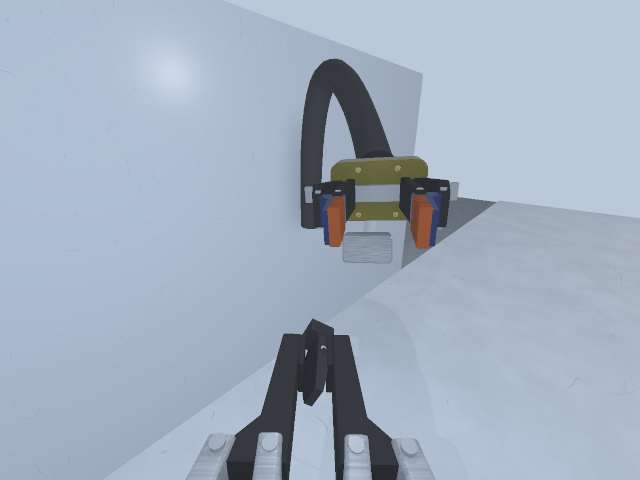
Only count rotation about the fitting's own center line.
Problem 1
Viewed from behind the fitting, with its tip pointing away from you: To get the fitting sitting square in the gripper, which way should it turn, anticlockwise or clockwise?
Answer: anticlockwise
